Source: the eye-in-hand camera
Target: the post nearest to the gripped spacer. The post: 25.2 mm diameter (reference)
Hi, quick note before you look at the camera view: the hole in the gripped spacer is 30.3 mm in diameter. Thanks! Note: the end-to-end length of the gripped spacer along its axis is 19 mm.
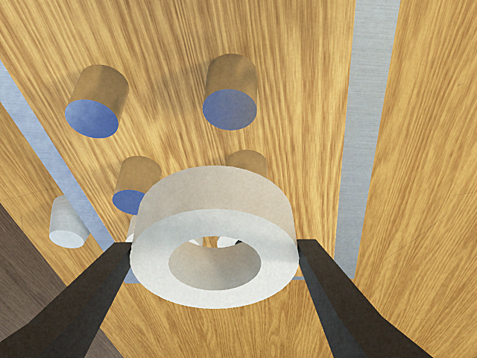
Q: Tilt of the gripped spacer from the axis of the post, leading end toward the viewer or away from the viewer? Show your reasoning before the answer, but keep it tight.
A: If it were straight, the gripped spacer would be seen about 56° from end-on
It's seen about 49° from end-on
Its back end leans 56 - 49 = 7° toward the viewer, so its leading end points away from the viewer
Answer: Away

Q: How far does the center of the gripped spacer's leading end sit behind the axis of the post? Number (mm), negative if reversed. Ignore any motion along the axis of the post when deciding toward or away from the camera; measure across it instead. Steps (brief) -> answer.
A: Leading end at (215, 221), post at (229, 110)
Gap along the axis ≈ 65.8 mm
Pushed straight on, it lands at (226, 100)
Its miss has a component of 9.6 px toward the viewer
Scale that way ≈ 1.67 px/mm
Offset = 9.6 / 1.67 = 5.7 mm
Answer: -5.7

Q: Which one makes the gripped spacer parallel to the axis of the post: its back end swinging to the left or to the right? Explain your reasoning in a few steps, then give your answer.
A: Leading end at (215, 221)
10 mm back along its center line: (215, 244)
If it were straight, that would be at (213, 246)
The difference has a component of 1.5 px to the right
At about 2.93 px/mm, that's 1.5 / 2.93 = 0.5 mm
Its back end leans asin(0.5 / 10) = 3° that way, so its leading end points to the left
Answer: Left
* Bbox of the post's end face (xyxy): [202, 89, 256, 130]
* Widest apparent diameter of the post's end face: 54 px
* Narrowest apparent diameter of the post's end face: 41 px
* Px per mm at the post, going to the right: 2.2
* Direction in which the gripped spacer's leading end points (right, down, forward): [-0.02, -0.69, 0.72]
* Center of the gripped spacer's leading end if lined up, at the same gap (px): (220, 230)
